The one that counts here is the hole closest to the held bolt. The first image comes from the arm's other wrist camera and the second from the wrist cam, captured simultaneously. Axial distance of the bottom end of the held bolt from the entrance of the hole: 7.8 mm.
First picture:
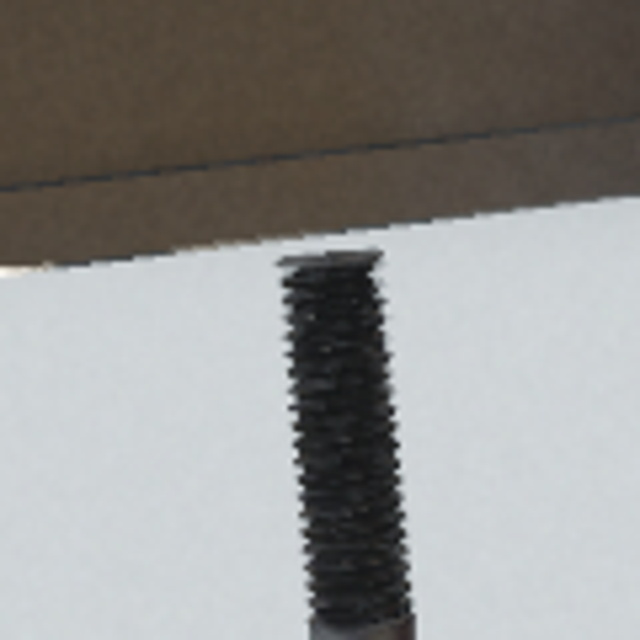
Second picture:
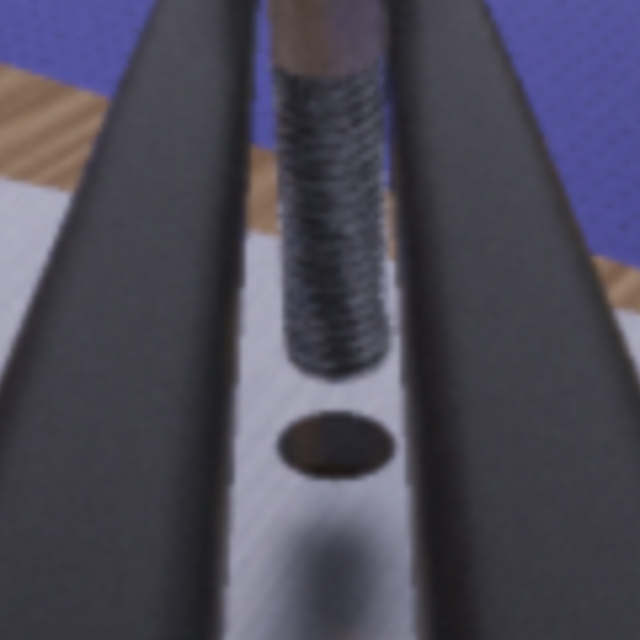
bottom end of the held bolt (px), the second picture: [338, 350]
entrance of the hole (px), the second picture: [336, 445]
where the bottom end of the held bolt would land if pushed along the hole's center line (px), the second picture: [337, 443]
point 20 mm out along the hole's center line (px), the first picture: [340, 422]
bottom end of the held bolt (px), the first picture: [329, 254]

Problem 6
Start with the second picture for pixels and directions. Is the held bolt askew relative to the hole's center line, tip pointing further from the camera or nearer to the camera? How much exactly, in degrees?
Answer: further, 8°

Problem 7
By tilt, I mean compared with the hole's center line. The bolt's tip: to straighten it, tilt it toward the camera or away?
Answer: Toward, by 8°.
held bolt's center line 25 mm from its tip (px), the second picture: [325, 61]
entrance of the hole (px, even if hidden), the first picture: [325, 143]

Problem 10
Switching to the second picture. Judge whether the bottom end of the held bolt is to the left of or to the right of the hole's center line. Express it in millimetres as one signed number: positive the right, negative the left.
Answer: 0.1

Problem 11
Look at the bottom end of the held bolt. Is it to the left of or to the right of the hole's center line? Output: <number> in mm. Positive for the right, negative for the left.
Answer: 0.1
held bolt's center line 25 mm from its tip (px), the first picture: [360, 601]

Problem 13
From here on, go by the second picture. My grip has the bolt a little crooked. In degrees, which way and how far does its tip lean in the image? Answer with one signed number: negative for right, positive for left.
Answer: -2°

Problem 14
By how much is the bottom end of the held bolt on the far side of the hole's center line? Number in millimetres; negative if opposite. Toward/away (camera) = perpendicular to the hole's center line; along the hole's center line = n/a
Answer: 0.2
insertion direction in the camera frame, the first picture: [-0.05, -0.96, -0.28]
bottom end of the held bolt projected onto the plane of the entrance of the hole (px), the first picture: [323, 143]
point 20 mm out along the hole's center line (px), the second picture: [336, 202]
